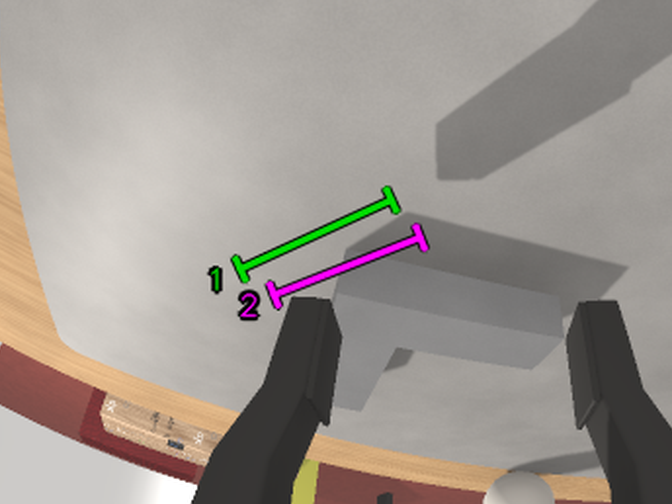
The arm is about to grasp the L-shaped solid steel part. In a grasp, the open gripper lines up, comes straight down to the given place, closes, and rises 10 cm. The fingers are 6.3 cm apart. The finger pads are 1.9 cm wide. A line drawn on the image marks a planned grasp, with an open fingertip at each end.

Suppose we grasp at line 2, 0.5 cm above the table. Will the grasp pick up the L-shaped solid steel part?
No
